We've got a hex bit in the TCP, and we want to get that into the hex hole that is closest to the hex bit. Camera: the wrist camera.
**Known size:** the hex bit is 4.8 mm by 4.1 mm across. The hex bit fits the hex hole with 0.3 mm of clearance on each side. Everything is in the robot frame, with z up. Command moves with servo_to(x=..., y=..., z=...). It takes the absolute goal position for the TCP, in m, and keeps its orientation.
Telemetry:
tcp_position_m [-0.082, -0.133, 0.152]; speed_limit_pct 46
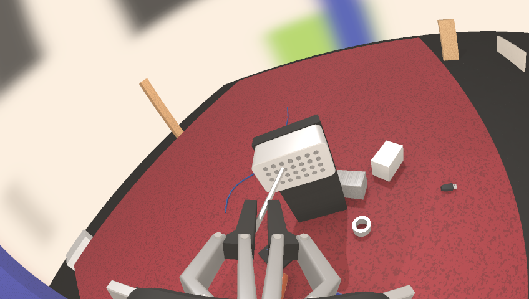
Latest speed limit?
46%
